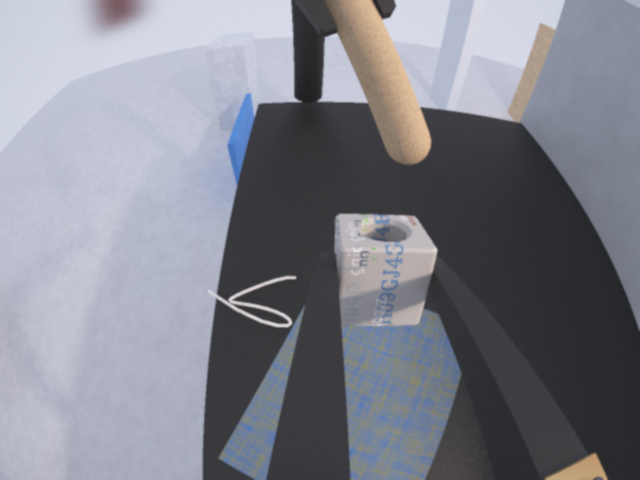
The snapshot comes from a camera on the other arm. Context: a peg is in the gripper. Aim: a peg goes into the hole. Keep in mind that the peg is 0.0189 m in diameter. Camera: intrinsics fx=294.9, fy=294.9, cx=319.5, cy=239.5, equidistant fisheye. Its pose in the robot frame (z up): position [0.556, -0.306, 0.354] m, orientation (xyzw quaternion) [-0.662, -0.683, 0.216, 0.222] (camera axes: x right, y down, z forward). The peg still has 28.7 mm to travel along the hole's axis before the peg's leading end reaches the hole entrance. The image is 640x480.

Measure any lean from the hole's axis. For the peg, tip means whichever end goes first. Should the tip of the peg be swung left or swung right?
It should be swung left.
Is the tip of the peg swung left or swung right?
It's swung right.
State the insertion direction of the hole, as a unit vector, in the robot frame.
[0.44, 0.01, -0.90]
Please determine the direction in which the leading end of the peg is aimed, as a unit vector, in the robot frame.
[0.52, 0.41, -0.75]
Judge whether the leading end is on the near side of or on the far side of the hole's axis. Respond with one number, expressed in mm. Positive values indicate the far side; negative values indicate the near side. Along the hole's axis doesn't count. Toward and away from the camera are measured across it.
5.9
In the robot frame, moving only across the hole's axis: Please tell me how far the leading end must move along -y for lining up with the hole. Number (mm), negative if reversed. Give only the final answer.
10.9
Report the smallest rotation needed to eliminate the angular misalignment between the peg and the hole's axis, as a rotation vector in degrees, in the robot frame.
[-21, 8, -10]
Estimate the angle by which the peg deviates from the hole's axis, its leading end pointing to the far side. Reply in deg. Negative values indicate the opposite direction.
-1
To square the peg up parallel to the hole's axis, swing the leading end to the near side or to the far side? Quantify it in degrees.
Far side, 1°
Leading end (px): (415, 162)
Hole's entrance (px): (384, 228)
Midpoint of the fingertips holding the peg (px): (359, 23)
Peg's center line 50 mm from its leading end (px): (370, 48)
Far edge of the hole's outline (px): (386, 219)
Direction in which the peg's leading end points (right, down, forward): [0.38, 0.87, 0.30]
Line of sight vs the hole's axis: 65°
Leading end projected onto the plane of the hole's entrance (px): (406, 226)
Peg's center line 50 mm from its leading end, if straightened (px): (423, 41)
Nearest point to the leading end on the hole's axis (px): (390, 162)
